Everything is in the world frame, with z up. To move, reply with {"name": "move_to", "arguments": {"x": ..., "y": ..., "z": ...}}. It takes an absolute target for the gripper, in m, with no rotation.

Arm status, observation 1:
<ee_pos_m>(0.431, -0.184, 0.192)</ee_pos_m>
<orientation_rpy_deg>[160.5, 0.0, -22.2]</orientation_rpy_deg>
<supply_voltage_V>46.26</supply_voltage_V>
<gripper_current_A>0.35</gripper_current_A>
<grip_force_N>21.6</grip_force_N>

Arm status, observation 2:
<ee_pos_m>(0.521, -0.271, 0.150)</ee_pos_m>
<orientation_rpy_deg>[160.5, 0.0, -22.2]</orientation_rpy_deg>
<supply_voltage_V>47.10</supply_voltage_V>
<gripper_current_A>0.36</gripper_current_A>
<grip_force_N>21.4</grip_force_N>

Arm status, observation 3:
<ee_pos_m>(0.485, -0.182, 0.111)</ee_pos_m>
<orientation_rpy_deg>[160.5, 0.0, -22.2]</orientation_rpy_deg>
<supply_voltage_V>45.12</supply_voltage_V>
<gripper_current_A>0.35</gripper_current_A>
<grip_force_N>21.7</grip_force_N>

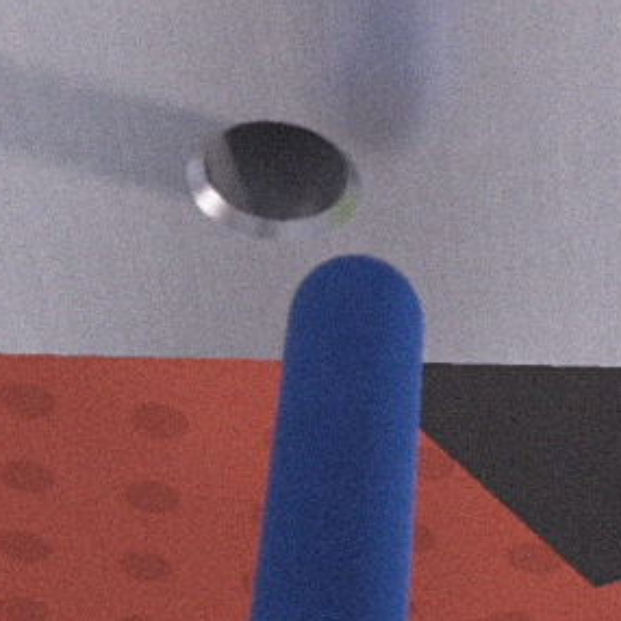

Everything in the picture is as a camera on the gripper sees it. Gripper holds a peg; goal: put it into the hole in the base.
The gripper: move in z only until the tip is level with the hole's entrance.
{"name": "move_to", "arguments": {"x": 0.485, "y": -0.182, "z": 0.107}}

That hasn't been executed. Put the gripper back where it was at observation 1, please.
{"name": "move_to", "arguments": {"x": 0.431, "y": -0.184, "z": 0.192}}

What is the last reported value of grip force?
21.7 N

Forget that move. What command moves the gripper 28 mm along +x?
{"name": "move_to", "arguments": {"x": 0.513, "y": -0.182, "z": 0.111}}
